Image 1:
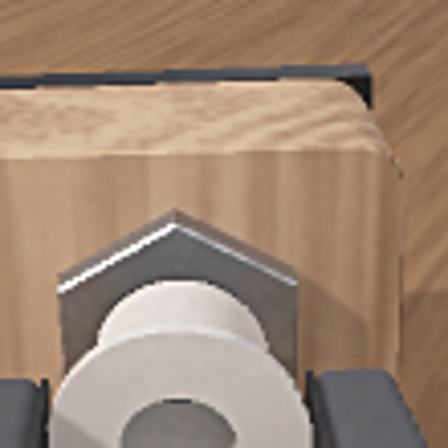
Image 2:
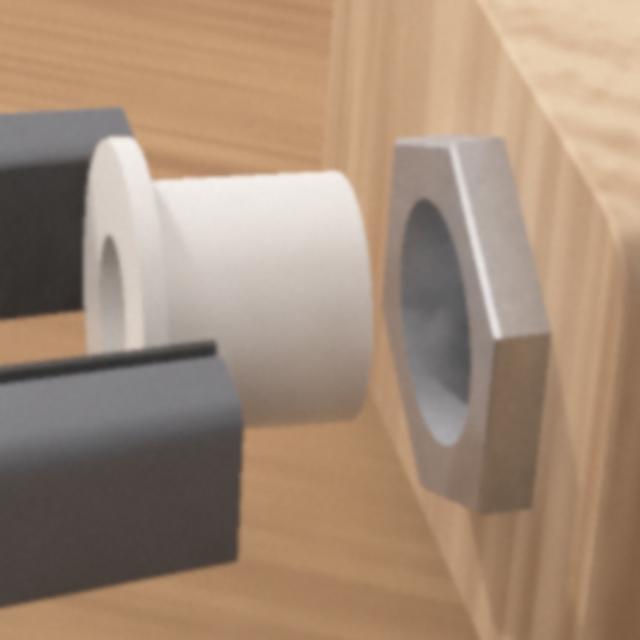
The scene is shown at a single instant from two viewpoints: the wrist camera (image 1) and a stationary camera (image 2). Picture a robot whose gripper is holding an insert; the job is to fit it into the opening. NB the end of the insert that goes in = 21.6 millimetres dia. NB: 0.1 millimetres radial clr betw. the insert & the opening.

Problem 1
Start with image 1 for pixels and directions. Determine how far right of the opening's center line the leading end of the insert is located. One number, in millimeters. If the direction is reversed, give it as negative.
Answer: 0.3
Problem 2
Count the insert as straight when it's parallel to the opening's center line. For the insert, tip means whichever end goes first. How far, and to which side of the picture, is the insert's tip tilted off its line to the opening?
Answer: 1.5° to the right
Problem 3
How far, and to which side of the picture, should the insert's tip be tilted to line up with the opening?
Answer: 1.5° to the left
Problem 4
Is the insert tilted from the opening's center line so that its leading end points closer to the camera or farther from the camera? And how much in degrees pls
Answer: 1.7 degrees farther
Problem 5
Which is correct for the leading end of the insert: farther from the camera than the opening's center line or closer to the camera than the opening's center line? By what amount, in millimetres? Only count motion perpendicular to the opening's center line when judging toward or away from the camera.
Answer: 3.9 mm closer
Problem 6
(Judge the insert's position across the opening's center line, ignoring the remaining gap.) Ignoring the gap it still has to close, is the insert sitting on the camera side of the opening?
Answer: Yes
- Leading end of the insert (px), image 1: [181, 358]
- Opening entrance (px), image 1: [179, 348]
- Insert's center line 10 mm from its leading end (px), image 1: [180, 401]
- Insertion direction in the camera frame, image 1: [0.04, -0.33, 0.94]
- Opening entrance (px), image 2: [434, 321]
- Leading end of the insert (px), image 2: [341, 296]
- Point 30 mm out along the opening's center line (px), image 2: [97, 357]
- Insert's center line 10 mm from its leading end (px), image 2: [228, 303]
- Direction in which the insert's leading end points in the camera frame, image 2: [0.95, -0.03, 0.30]
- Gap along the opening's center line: 8.8 mm
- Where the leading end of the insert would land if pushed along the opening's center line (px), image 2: [438, 286]
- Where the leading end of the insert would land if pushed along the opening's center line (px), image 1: [180, 323]
